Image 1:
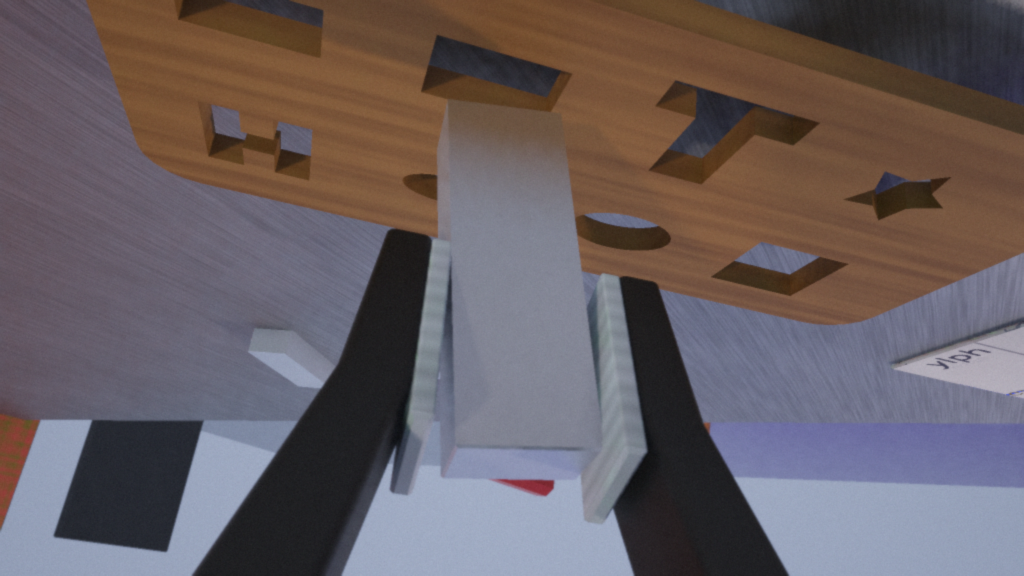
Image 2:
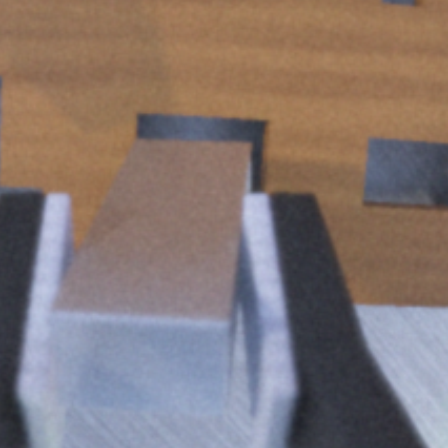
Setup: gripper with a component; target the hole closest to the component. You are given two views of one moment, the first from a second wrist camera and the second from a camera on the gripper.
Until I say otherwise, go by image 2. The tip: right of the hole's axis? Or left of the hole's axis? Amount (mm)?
left, 2 mm
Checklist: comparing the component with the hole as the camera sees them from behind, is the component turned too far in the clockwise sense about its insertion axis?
No
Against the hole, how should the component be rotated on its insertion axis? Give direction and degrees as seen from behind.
Clockwise 3°
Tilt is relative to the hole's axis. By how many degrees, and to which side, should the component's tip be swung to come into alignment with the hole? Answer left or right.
8 degrees, left
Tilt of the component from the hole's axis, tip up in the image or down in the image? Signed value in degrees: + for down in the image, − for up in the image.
-12
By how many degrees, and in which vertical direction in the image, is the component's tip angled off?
12° up
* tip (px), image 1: (497, 130)
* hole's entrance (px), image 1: (493, 83)
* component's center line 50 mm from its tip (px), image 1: (520, 461)
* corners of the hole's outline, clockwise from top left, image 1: (436, 34), (572, 73), (543, 125), (420, 92)
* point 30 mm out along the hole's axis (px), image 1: (464, 264)
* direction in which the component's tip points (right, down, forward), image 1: [-0.06, -0.85, 0.53]
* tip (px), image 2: (192, 174)
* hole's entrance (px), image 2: (201, 162)
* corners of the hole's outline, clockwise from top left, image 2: (136, 112), (270, 120), (263, 211), (132, 205)
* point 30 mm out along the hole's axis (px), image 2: (214, 196)
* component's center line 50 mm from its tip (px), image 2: (138, 365)
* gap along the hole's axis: 8 mm
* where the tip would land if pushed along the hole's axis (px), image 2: (190, 166)
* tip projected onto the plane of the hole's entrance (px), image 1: (504, 83)
